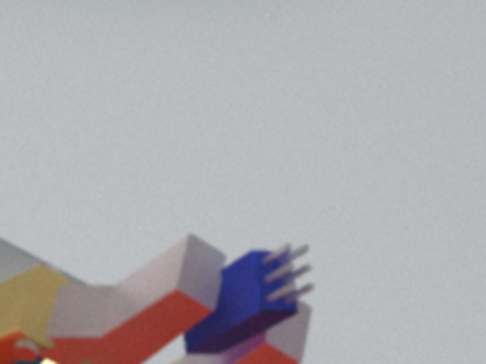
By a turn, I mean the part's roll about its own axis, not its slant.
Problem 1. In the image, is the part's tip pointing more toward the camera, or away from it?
toward
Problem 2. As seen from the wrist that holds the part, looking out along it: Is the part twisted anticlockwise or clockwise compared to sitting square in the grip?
clockwise
